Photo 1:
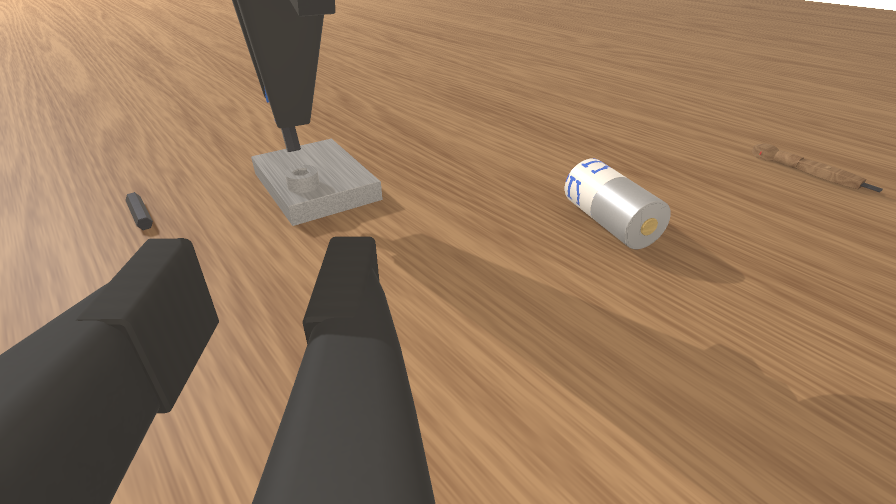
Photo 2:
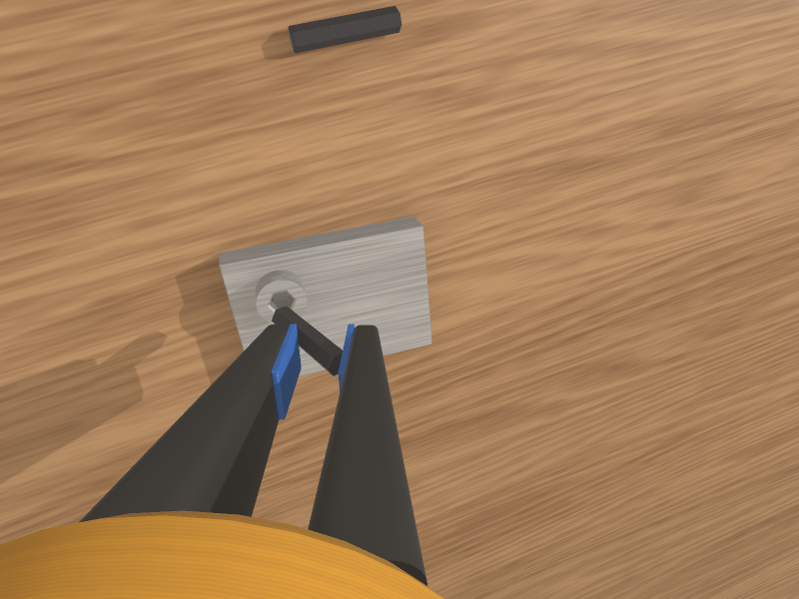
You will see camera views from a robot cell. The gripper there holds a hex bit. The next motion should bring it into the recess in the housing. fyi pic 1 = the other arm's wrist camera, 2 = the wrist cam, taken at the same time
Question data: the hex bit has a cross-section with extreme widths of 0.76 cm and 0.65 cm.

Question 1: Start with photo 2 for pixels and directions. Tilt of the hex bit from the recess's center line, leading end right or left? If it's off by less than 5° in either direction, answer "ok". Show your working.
Leading end at (281, 316)
30 mm back along its center line: (331, 357)
If it were straight, that would be at (291, 369)
The difference has a component of 41.5 px right
At about 3.77 px/mm, that's 41.5 / 3.77 = 11.0 mm
Its tail end leans asin(11.0 / 30) = 22° that way, so its leading end points left
So: Left

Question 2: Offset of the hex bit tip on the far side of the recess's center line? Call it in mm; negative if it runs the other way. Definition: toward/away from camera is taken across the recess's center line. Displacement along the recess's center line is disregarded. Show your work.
Photo 2: leading end at (281, 316), recess at (282, 302)
Photo 1: leading end at (294, 151), recess at (301, 171)
Let g be the gap along the axis, d the offset away from photo 2's camera, and s the offset to the right in photo 2
s ≈ -0.8 mm
In photo 2 it looks 4.2 mm out along the axis: 0.46 g + 0.89 d = 4.2
In photo 1 it looks 10.8 mm out along the axis: 0.91 g + 0.09 d + 0.41 s = 10.8
Solving: g = 12.4 mm, d = -1.7 mm
So: -1.7

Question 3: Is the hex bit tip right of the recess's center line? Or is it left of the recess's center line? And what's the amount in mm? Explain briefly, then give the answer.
Leading end at (281, 316), recess at (282, 302)
Gap along the axis ≈ 12.4 mm
Pushed straight in, it lands at (278, 298)
Its miss has a component of 2.6 px left
Scale that way ≈ 3.05 px/mm
Offset = 2.6 / 3.05 = 0.9 mm
So: Left, 0.9 mm

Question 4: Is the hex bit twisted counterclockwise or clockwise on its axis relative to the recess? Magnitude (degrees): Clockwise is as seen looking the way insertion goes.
Clockwise, 5°
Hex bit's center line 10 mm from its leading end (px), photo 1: (288, 131)
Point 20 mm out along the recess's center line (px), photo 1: (294, 135)
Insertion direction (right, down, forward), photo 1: [0.00, 0.82, 0.58]
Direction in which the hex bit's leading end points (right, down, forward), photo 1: [0.18, 0.94, 0.27]
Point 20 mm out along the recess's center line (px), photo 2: (287, 332)
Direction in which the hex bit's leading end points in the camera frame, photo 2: [-0.61, -0.35, 0.71]
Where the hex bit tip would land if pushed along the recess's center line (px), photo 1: (298, 173)
